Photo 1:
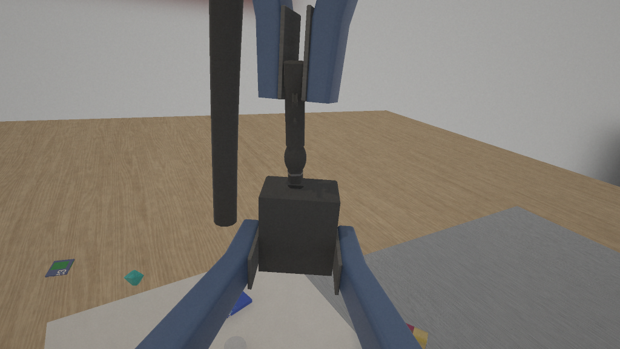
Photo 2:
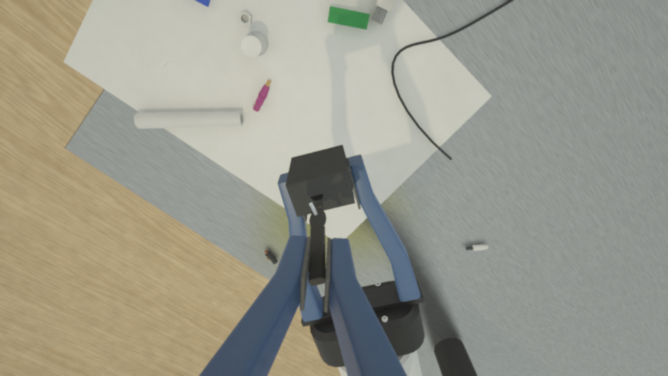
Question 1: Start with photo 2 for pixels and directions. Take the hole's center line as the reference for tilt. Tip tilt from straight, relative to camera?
10° toward the camera.
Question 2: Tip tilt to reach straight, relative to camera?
10° away from the camera.
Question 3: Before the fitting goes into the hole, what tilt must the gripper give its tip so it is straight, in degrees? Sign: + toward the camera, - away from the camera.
-10°
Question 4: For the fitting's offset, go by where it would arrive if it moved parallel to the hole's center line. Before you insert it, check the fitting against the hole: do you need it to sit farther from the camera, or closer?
Closer
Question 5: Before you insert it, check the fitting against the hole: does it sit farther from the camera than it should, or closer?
Farther
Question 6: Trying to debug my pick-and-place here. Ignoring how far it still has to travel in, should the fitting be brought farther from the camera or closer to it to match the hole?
Closer
